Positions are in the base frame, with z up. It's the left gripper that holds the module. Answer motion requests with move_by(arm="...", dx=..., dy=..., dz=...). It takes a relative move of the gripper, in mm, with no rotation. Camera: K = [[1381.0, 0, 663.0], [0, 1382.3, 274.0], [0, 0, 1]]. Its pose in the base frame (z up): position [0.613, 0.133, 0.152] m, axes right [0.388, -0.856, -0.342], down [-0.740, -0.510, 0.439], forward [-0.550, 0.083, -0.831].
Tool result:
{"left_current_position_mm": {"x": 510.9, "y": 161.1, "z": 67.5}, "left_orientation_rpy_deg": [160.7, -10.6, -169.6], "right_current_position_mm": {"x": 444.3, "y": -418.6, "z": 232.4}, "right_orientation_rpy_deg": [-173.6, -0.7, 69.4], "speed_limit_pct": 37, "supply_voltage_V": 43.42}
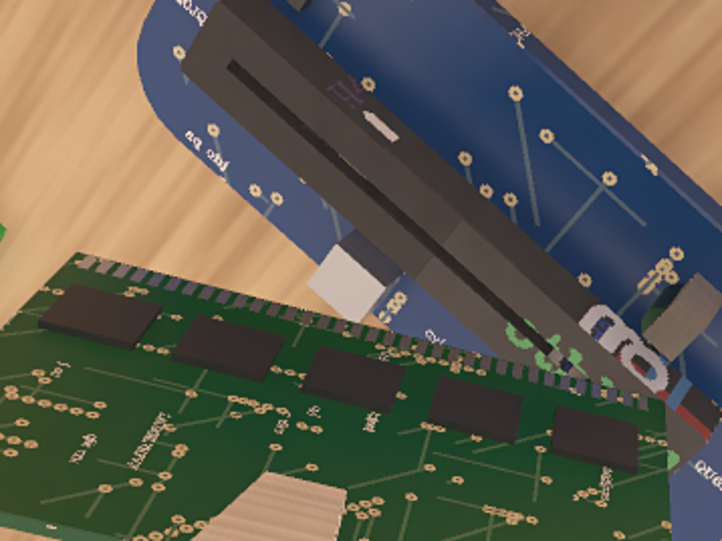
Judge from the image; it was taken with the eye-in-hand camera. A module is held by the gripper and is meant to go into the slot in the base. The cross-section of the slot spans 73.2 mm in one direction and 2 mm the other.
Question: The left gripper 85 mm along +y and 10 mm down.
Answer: move_by(arm="left", dx=0.0, dy=85.0, dz=-10.0)

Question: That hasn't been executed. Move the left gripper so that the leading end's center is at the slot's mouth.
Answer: move_by(arm="left", dx=3.6, dy=0.8, dz=-15.5)
